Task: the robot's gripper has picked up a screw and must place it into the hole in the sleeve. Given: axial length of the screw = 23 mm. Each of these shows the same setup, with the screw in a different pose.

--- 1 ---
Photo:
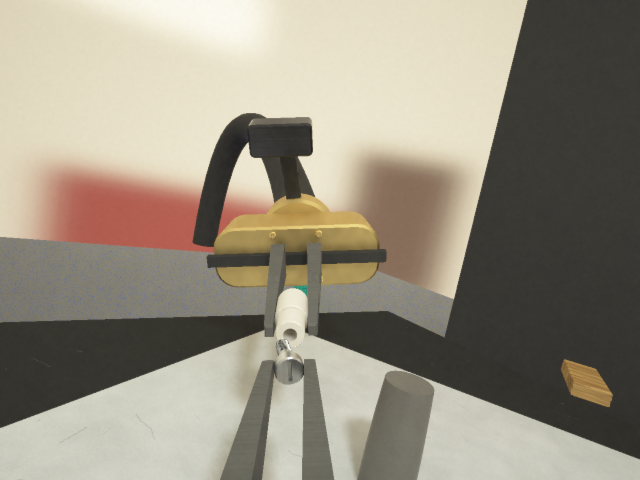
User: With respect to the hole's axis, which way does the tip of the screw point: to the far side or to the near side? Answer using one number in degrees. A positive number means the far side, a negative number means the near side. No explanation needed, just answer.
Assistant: 5
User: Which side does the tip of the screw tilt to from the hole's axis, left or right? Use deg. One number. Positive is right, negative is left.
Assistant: -10

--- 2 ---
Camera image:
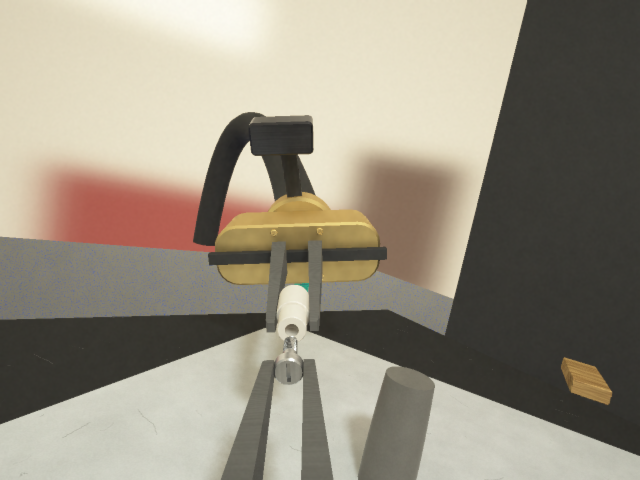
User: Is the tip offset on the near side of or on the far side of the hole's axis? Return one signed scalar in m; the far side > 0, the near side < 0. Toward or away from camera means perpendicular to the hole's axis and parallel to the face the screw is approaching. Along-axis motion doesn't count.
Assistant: 0.0000
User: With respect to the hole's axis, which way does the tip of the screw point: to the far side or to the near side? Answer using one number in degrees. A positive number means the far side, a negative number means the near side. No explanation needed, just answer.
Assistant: 0
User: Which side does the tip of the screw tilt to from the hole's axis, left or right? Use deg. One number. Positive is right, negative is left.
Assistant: 0

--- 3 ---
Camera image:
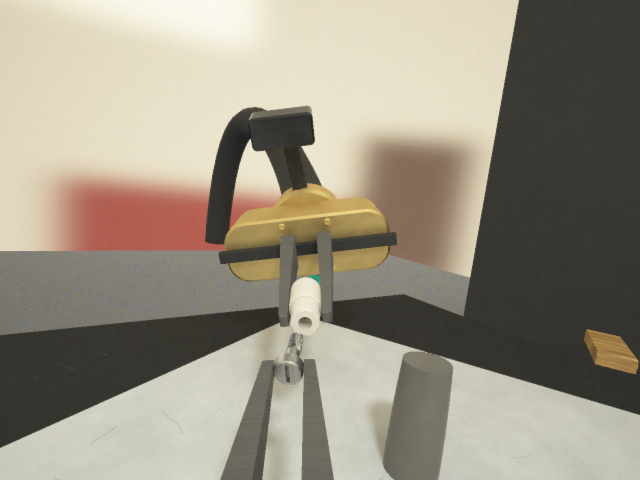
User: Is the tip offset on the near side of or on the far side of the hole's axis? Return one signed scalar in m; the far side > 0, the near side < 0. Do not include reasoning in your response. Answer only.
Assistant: 0.0005
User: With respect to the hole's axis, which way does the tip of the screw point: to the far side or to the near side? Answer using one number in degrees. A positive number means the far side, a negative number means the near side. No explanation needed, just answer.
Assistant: -6
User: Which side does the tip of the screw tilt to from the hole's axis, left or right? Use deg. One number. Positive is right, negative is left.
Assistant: 7

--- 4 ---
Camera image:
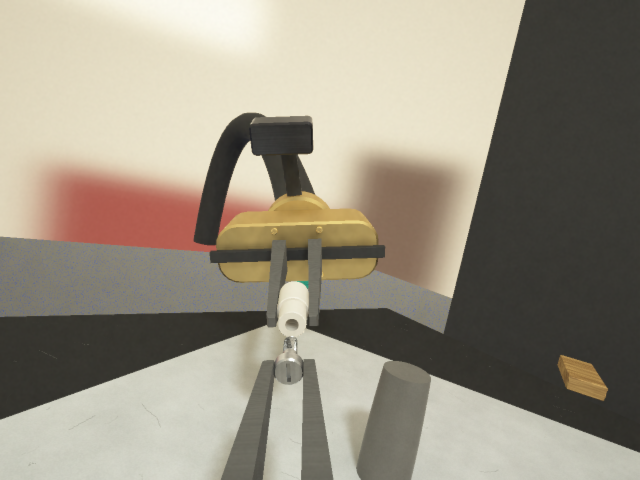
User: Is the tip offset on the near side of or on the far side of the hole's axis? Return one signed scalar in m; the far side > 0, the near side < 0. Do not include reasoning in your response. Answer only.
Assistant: -0.0001
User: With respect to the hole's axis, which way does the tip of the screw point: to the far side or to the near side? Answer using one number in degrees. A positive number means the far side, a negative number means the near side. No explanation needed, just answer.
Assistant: 0
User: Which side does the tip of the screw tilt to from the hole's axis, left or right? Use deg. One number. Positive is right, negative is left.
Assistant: 0

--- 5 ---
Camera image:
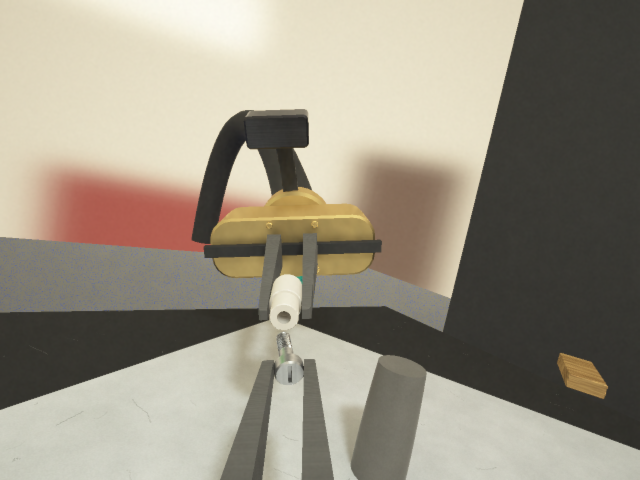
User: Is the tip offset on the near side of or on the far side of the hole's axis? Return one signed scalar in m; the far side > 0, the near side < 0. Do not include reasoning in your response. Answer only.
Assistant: 0.0026
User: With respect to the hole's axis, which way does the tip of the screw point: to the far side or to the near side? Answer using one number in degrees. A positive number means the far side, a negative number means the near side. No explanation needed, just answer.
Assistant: -7
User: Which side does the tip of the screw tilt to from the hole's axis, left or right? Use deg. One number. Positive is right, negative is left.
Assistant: -10

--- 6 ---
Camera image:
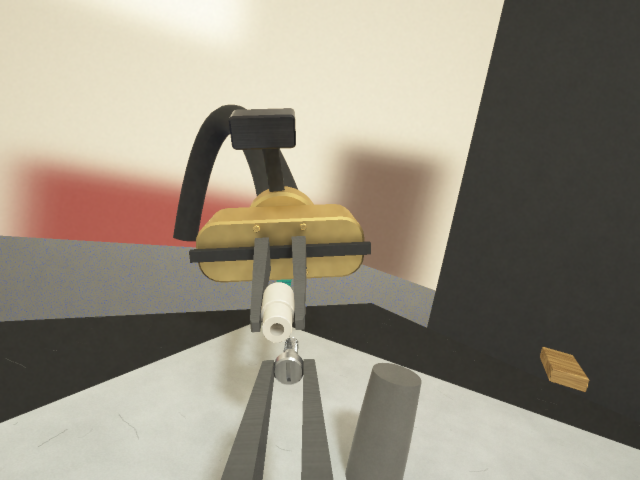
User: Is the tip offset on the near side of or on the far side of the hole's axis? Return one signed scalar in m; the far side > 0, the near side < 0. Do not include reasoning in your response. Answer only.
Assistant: 0.0026
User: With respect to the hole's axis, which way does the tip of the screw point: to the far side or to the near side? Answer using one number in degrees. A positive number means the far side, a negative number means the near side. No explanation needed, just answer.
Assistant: 3
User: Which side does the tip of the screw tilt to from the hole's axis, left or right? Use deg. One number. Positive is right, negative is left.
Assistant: 4

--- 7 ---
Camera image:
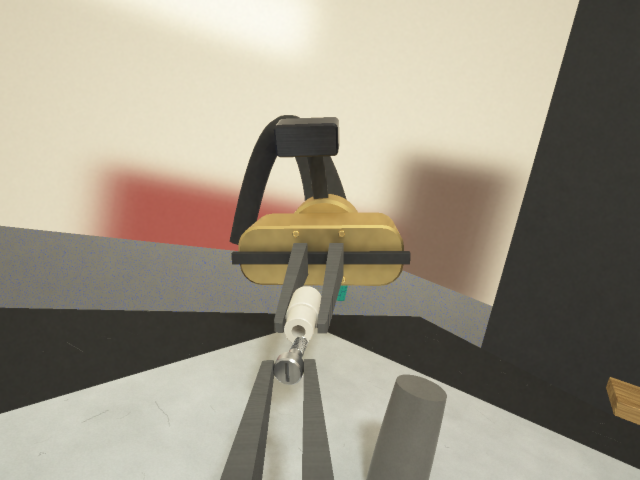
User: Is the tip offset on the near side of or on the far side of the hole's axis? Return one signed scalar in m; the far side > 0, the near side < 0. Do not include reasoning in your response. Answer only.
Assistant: -0.0008
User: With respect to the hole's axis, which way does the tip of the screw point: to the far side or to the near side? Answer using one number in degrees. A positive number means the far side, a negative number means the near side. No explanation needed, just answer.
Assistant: -2
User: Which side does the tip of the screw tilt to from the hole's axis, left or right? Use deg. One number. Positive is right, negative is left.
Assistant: 6

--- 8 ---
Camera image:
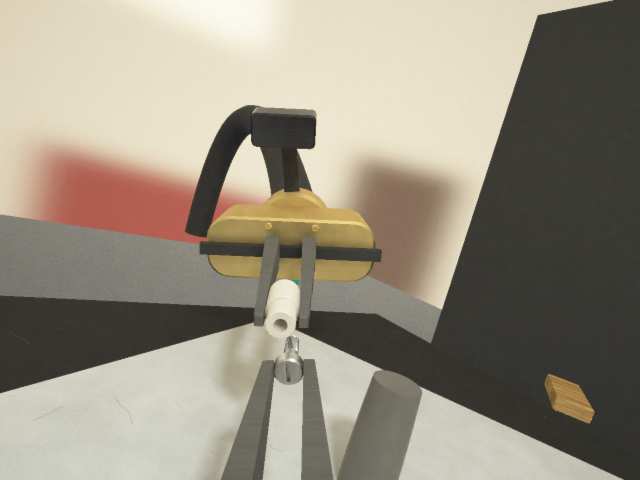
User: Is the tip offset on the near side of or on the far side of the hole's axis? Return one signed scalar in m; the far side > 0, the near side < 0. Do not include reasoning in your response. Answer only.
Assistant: 0.0039
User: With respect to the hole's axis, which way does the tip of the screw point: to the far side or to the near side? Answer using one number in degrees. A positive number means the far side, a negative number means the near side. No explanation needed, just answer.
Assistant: -1
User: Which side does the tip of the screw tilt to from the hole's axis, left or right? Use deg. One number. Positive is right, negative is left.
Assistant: 2
